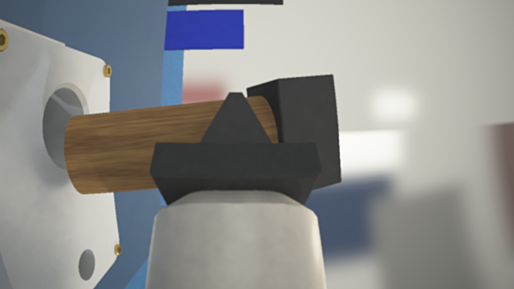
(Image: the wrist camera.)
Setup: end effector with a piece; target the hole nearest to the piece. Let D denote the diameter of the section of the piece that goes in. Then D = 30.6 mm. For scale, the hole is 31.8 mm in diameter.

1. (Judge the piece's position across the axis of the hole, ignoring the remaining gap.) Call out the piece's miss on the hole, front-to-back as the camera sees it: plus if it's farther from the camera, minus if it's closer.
-3.3 mm
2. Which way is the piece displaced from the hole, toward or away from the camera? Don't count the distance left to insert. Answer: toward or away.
toward
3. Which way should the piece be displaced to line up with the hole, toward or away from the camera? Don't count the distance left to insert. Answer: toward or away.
away
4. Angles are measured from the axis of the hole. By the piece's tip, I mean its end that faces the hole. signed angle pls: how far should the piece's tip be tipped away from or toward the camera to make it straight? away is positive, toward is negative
+12°
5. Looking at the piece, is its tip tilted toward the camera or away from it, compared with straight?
toward
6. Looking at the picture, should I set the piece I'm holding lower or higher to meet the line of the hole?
higher
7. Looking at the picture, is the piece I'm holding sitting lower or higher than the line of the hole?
lower
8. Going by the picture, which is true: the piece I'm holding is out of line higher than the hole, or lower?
lower
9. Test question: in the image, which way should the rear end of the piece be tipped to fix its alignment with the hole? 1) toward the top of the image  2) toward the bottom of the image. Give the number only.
2
